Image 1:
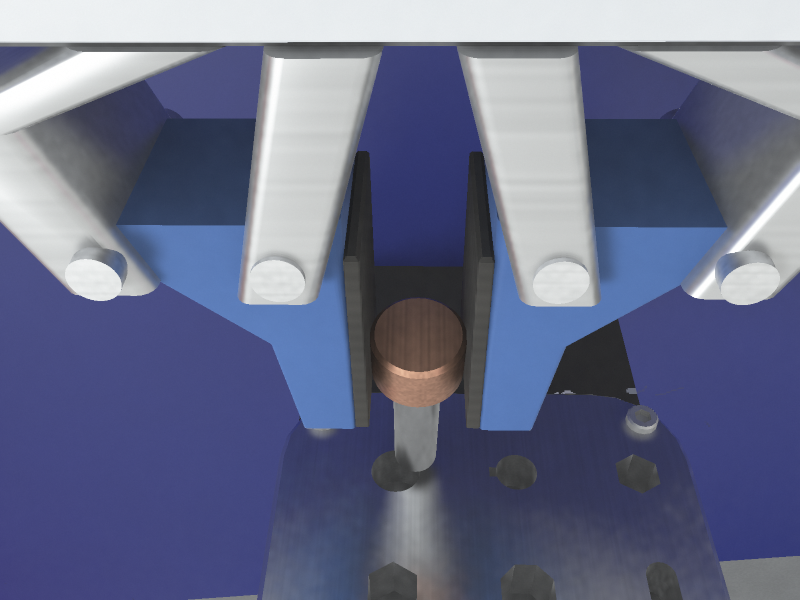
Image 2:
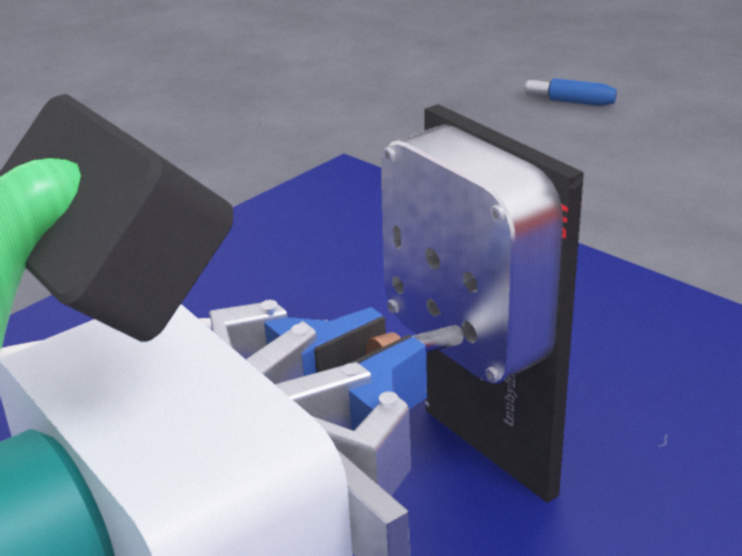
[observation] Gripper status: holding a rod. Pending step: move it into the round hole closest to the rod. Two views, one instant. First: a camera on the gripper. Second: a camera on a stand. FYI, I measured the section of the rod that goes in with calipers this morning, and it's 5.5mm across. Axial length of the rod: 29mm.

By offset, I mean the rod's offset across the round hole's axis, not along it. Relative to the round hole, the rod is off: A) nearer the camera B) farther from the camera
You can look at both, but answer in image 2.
B

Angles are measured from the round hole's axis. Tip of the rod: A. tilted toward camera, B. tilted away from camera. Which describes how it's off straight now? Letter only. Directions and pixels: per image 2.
B

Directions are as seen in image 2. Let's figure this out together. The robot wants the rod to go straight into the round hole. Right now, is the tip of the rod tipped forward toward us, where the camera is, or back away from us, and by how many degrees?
Back away from us, 7 degrees.

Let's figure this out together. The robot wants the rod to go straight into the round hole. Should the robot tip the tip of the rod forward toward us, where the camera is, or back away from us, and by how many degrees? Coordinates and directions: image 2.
Forward toward us, 7 degrees.

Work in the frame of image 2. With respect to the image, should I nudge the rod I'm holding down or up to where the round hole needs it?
down

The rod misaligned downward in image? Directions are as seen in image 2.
No

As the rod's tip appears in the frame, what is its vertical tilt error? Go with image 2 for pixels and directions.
Tip tilted down

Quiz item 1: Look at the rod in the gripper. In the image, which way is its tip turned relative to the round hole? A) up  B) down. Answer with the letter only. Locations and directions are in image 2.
B

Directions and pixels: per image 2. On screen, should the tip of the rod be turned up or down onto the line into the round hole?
up
